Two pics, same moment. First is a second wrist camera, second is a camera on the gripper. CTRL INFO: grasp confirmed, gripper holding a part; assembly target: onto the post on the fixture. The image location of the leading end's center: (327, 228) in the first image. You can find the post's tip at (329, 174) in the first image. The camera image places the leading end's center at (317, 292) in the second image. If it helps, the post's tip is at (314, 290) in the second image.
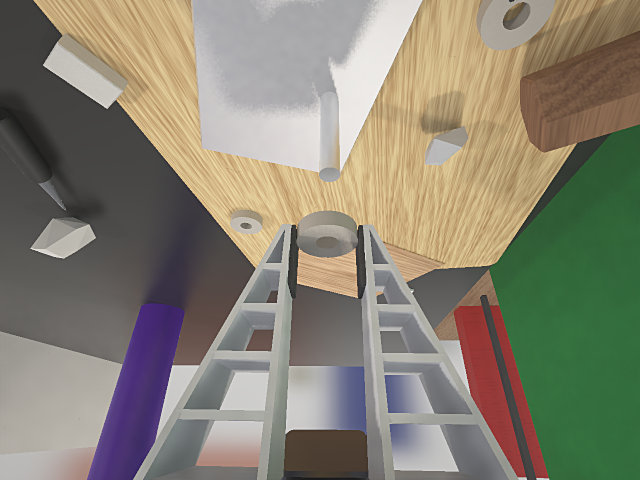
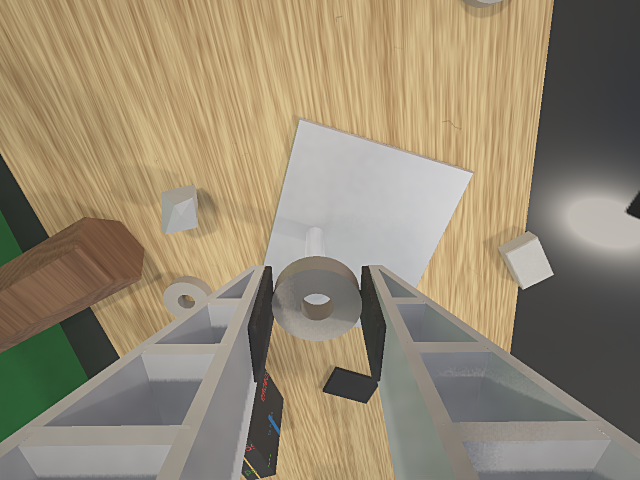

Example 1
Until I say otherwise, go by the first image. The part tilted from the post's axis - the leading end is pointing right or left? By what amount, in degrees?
1° left
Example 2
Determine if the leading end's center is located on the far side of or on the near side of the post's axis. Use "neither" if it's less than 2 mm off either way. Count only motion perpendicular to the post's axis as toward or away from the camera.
Far side
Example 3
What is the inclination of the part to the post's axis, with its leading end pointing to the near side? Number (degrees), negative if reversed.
-2
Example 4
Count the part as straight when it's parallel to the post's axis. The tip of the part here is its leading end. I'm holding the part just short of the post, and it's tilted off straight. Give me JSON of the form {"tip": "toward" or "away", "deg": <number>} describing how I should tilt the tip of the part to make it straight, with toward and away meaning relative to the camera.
{"tip": "toward", "deg": 2}
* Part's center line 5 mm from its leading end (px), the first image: (327, 237)
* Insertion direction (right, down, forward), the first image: [0.02, -0.86, 0.51]
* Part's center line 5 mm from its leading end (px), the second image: (316, 302)
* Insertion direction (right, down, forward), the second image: [-0.01, -0.42, 0.91]
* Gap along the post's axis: 20.4 mm
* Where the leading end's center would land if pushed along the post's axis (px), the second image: (316, 261)
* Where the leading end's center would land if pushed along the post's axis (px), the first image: (327, 193)
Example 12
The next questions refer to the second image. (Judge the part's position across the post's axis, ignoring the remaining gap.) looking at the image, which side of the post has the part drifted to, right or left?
right
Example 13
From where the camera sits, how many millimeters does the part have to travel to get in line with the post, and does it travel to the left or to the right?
0.9 mm, to the left
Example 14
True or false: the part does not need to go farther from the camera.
False
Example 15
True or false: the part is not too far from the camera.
True
